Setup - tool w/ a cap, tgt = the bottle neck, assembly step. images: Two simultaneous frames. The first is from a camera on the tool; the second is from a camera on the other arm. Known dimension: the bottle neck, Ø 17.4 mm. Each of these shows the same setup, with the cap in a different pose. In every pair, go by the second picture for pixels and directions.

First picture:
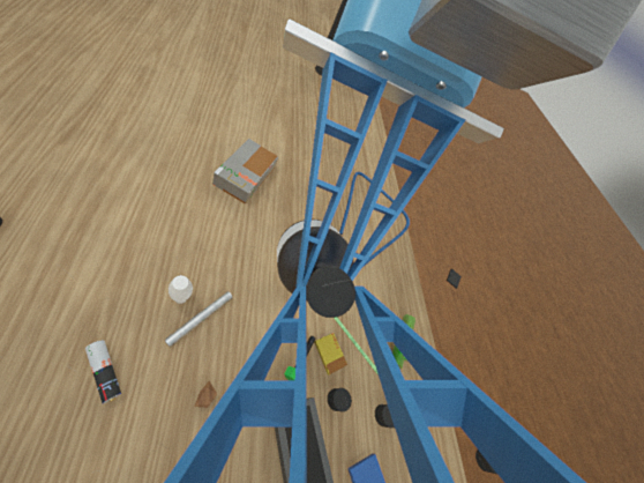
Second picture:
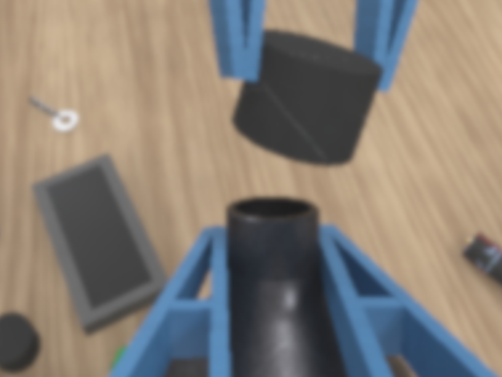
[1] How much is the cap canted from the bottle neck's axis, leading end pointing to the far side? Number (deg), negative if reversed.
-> 11.7
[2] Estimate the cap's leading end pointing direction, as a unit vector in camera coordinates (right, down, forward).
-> [-0.25, 0.92, 0.29]

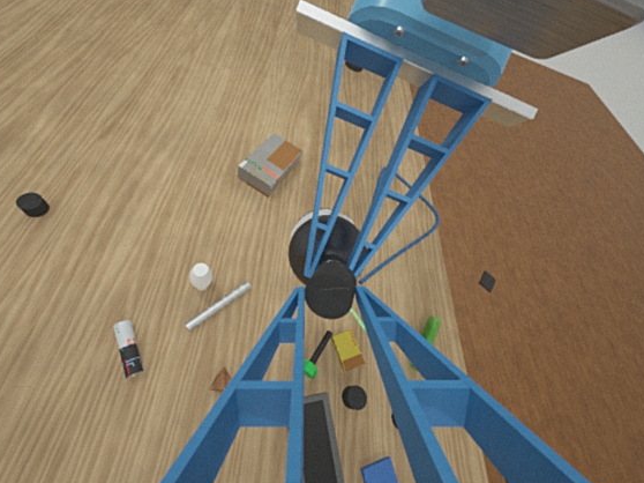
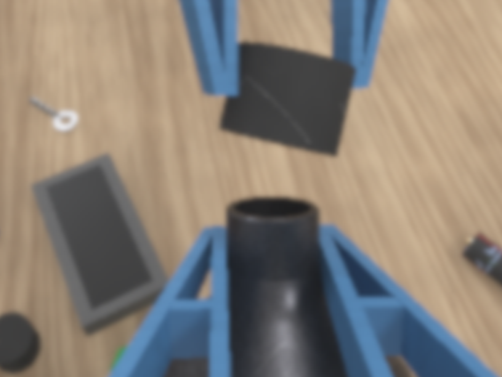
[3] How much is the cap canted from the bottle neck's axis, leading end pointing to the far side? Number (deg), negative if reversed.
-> -7.8
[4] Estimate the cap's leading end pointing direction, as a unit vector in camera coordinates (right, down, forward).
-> [-0.23, 0.97, -0.04]

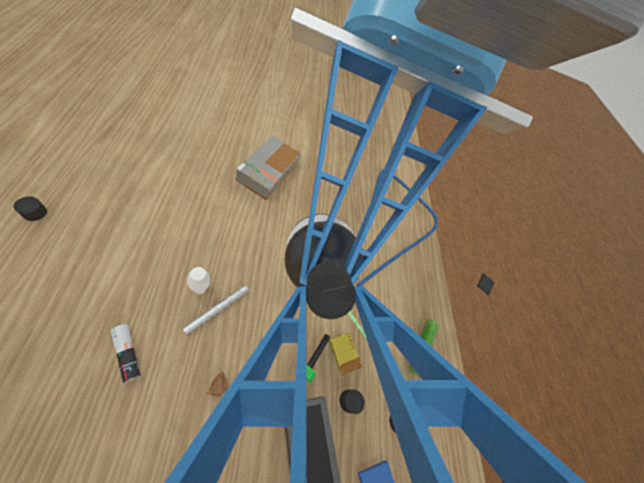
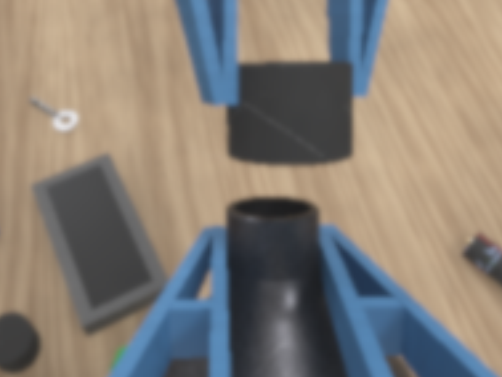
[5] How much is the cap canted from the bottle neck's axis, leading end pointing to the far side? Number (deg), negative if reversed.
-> 0.0
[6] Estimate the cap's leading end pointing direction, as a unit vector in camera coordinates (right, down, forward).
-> [0.02, 1.00, 0.07]

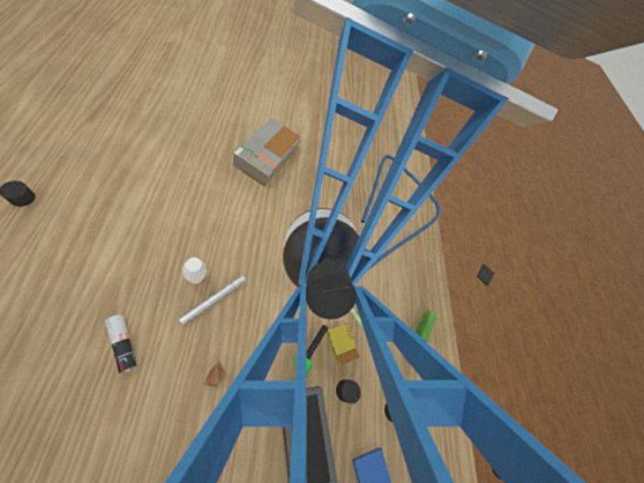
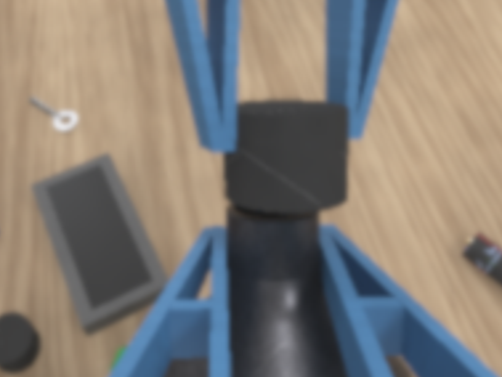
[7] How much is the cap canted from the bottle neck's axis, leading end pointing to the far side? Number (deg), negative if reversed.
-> 1.2
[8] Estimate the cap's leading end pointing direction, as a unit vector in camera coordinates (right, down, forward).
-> [0.01, 1.00, 0.09]

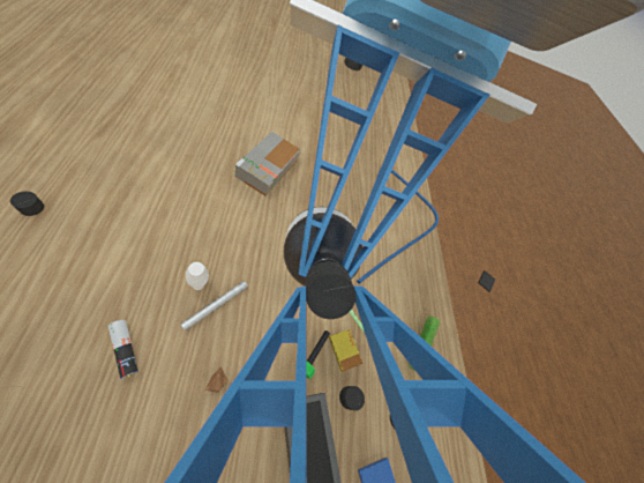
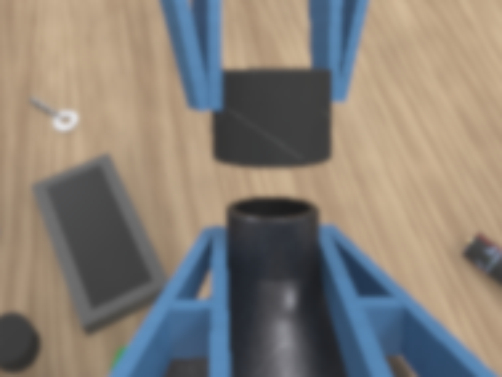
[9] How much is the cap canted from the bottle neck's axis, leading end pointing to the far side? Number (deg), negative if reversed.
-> 0.0
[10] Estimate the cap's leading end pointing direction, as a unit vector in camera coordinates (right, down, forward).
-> [0.02, 1.00, 0.07]

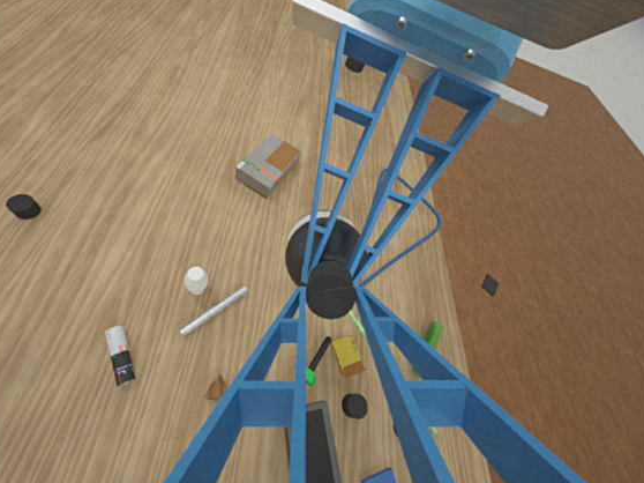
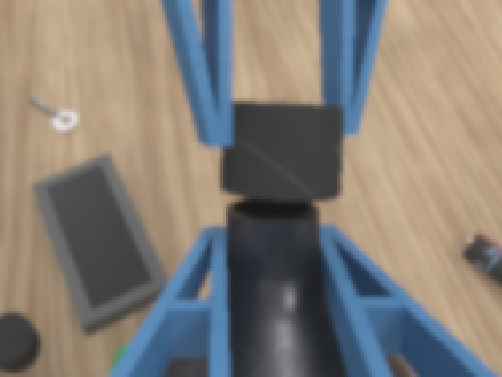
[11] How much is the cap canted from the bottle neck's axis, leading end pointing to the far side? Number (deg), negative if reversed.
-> -4.4
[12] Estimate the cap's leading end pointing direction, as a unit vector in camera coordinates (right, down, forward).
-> [-0.04, 1.00, -0.01]
